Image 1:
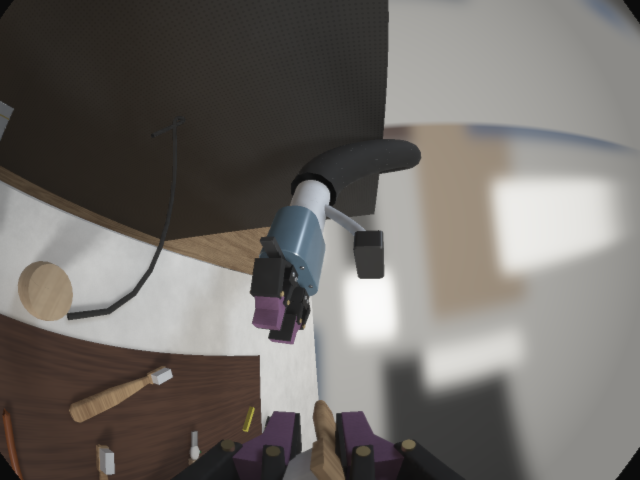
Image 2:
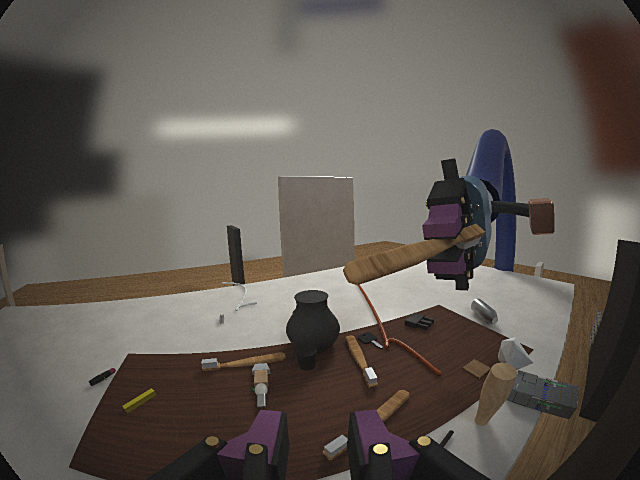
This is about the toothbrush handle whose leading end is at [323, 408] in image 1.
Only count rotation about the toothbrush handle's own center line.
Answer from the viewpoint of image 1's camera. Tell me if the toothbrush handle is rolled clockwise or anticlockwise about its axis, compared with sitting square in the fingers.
anticlockwise
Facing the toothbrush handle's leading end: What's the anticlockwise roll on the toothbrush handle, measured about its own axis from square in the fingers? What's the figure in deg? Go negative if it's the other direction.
-32
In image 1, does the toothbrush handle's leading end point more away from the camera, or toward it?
away
